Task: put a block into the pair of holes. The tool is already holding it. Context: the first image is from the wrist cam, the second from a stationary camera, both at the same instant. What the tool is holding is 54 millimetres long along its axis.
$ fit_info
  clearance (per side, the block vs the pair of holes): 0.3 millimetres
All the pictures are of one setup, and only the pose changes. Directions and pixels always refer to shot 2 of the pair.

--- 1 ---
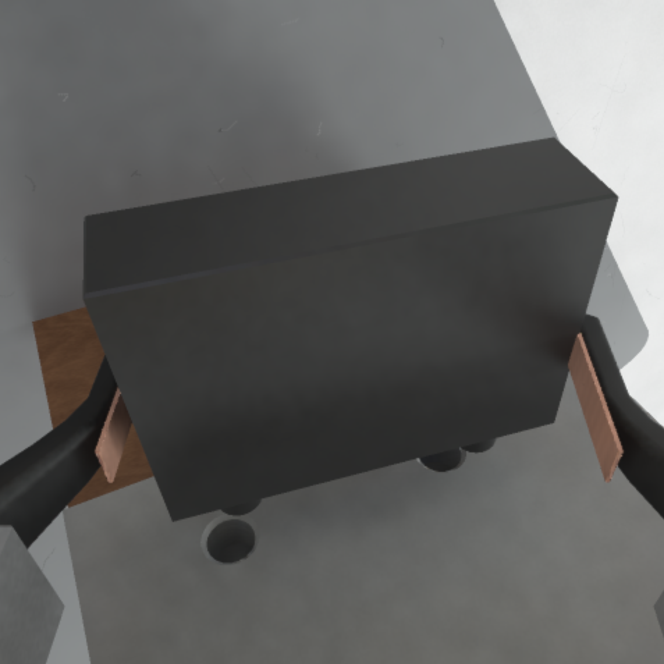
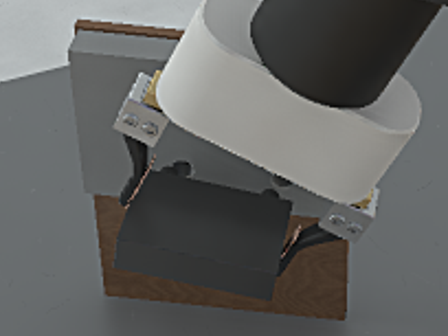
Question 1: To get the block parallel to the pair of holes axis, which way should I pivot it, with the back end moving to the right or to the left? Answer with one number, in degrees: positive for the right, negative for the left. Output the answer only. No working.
-1
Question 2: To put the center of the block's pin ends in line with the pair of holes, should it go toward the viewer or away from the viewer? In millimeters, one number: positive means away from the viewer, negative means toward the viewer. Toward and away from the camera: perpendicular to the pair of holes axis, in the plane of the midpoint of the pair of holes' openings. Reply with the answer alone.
1.3
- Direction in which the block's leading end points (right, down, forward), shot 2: [0.05, -0.62, 0.78]

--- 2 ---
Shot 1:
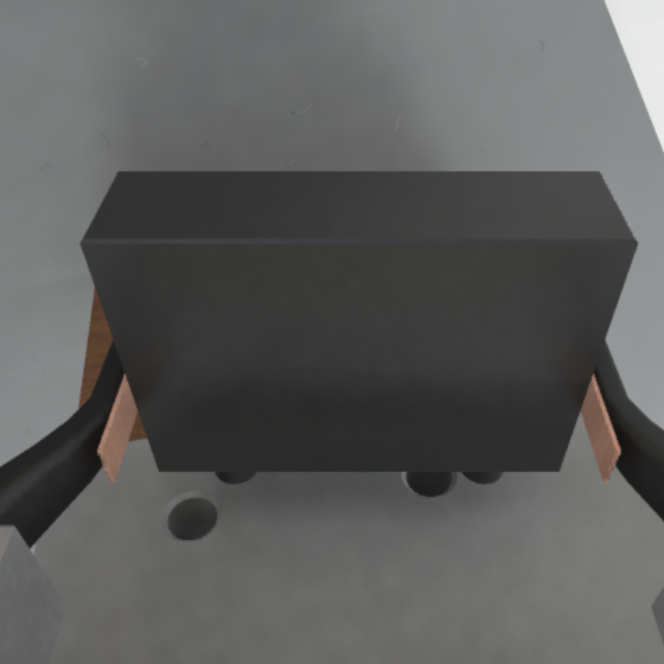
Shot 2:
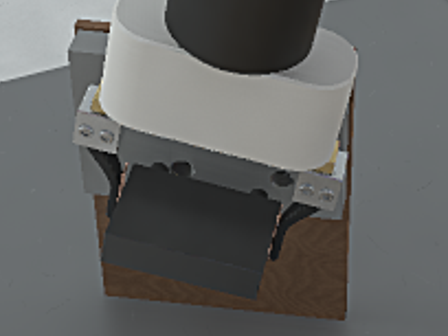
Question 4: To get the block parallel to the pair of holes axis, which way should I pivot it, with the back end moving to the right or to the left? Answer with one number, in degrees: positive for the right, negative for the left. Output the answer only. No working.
0
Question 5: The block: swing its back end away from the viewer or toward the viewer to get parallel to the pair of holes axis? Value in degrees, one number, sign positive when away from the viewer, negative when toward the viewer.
0
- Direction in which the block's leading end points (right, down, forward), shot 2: [0.07, -0.62, 0.78]
